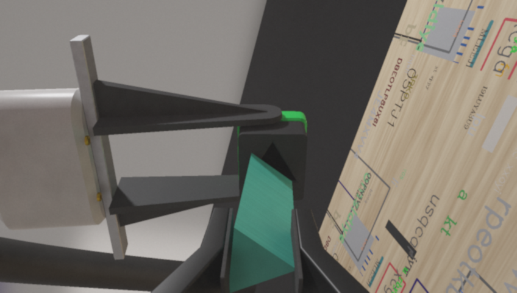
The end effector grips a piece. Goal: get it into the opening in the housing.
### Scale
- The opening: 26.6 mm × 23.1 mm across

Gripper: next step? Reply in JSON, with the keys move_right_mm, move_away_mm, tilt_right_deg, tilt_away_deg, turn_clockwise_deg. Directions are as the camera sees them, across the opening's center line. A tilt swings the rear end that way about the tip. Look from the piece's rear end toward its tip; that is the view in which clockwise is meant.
{"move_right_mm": 4.7, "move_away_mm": -3.1, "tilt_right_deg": 2, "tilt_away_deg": 9, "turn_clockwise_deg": 25}
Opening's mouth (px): (272, 168)
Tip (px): (263, 178)
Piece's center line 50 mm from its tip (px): (257, 224)
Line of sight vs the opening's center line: 29°
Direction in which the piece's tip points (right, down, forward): [0.06, -0.30, 0.95]
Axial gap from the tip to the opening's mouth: 4.4 mm
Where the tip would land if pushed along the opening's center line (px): (263, 173)
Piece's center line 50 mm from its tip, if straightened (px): (263, 240)
